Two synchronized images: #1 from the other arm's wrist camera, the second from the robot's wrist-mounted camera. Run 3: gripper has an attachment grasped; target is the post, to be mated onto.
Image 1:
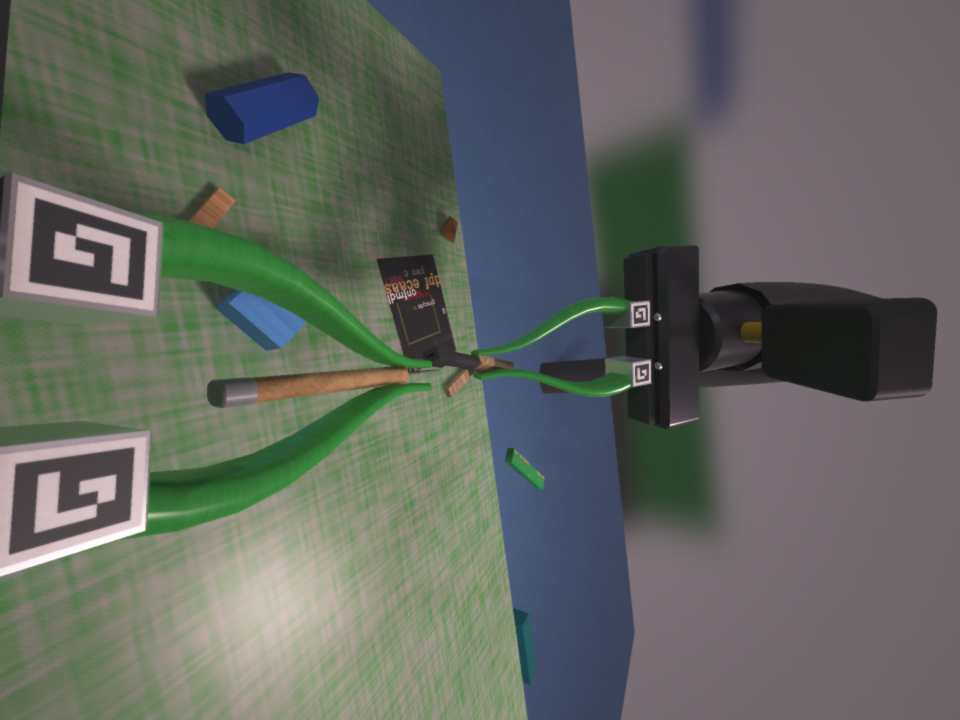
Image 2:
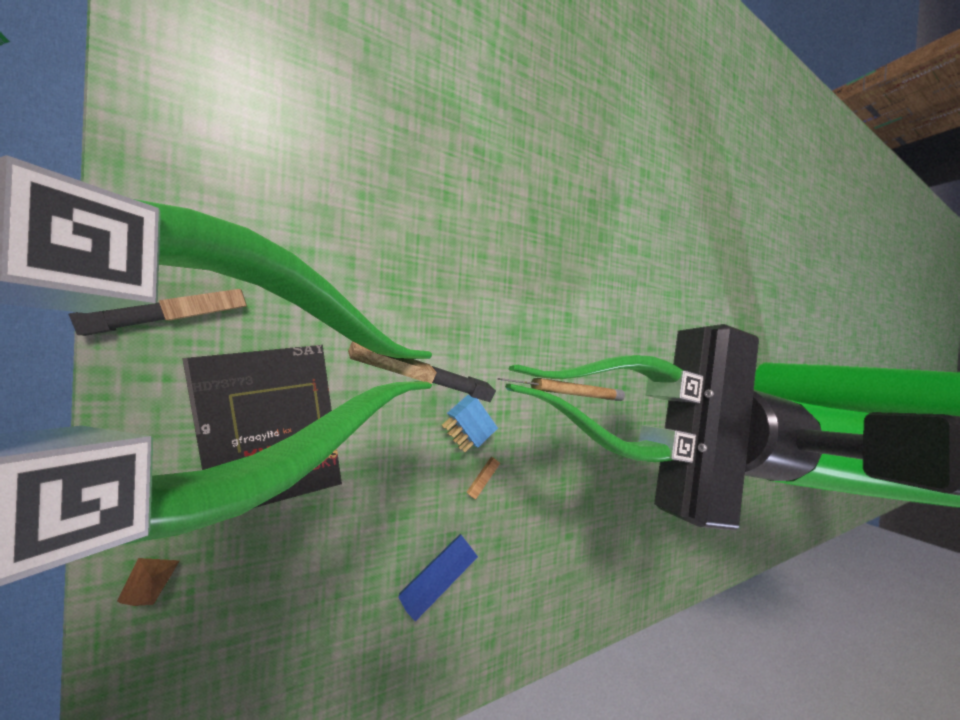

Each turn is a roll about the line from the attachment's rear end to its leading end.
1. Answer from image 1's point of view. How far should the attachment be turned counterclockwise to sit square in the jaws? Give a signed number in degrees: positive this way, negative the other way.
-23

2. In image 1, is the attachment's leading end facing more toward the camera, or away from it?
toward

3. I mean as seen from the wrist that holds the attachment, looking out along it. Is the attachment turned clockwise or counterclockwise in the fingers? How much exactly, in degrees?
clockwise, 23°

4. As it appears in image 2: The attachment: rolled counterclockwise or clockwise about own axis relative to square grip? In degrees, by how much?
clockwise, 23°

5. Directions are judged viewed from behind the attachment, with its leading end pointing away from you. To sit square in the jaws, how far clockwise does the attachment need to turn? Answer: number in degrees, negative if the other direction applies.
-23
